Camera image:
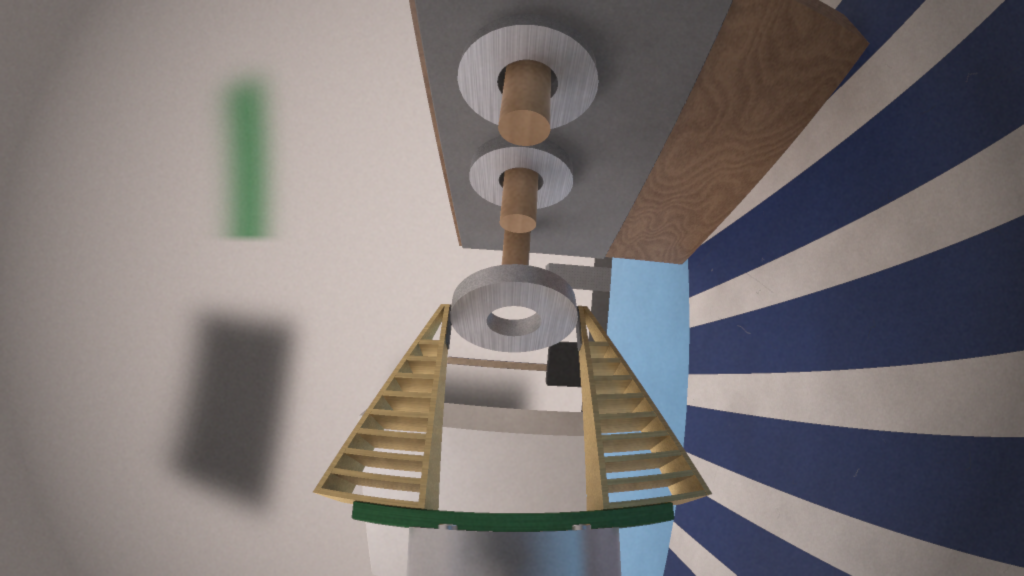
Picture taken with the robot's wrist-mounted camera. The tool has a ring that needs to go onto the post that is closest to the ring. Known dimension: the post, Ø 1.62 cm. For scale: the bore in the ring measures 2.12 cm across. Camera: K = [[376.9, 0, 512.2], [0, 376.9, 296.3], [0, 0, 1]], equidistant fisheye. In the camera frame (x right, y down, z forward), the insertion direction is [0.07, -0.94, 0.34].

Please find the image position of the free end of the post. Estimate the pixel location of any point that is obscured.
x=517, y=223
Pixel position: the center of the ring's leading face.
x=514, y=304
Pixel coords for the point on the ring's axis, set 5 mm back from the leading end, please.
x=514, y=315
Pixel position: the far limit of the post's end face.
x=517, y=232
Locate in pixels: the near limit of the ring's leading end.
x=515, y=263
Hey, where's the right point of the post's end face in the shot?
x=536, y=225
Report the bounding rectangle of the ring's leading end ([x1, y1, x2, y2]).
[452, 263, 575, 336]
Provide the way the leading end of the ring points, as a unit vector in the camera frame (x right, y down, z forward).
[0.00, -0.80, 0.60]
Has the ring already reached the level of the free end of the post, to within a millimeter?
no
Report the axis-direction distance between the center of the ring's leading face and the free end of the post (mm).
38.1 mm
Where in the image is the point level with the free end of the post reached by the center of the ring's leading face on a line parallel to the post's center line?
x=519, y=222
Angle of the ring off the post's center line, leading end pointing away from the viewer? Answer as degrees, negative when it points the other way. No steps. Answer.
17
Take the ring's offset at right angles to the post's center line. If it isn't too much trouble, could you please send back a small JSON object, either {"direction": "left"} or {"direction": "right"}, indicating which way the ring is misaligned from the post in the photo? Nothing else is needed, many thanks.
{"direction": "right"}
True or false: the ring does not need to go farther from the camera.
False
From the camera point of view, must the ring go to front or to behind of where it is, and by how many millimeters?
To behind, 1.6 mm
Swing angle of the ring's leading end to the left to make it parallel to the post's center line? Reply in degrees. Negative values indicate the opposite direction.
-3
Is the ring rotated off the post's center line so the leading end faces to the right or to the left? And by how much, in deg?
left, 3°
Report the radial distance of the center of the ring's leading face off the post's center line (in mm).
1.8 mm
